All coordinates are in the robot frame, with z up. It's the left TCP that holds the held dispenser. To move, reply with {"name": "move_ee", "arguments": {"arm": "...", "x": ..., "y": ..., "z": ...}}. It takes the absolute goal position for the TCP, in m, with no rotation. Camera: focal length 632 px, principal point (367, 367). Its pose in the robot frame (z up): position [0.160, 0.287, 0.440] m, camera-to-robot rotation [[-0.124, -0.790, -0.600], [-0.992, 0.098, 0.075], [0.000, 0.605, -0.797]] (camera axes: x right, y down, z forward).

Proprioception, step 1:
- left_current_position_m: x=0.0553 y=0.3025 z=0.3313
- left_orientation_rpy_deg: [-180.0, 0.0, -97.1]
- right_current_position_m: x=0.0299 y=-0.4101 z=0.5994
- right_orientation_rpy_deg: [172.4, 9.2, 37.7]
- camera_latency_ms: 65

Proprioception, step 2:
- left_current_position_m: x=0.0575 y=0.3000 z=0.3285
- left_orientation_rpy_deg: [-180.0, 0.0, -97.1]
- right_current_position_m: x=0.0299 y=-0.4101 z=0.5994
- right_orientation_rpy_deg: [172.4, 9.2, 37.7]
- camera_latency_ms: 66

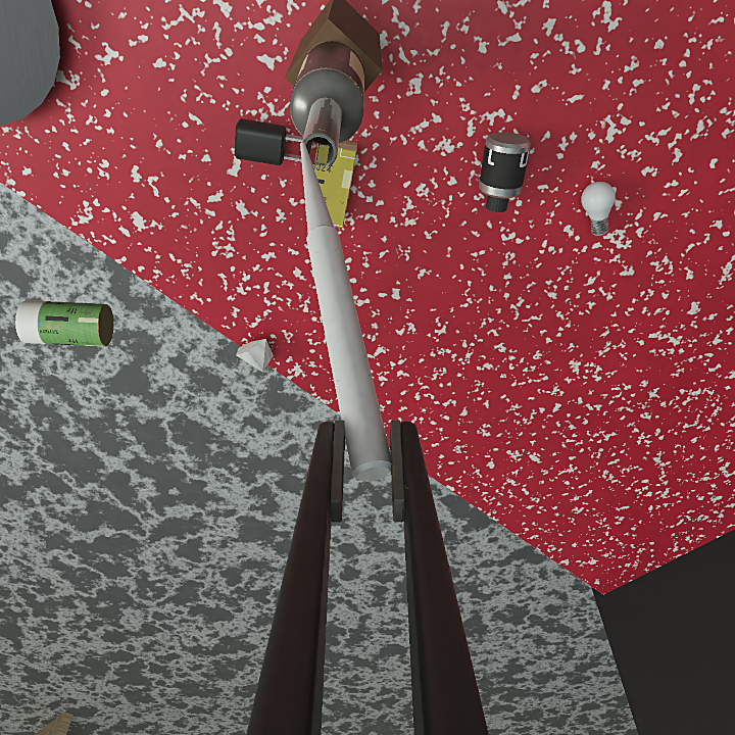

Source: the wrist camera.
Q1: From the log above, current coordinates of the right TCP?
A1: x=0.0299 y=-0.4101 z=0.5994

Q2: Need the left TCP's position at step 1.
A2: x=0.0553 y=0.3025 z=0.3313

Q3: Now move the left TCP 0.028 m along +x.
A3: {"name": "move_ee", "arguments": {"arm": "left", "x": 0.0855, "y": 0.3000, "z": 0.3285}}

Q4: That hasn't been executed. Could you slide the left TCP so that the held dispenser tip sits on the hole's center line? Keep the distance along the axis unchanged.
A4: {"name": "move_ee", "arguments": {"arm": "left", "x": 0.0534, "y": 0.2954, "z": 0.3285}}
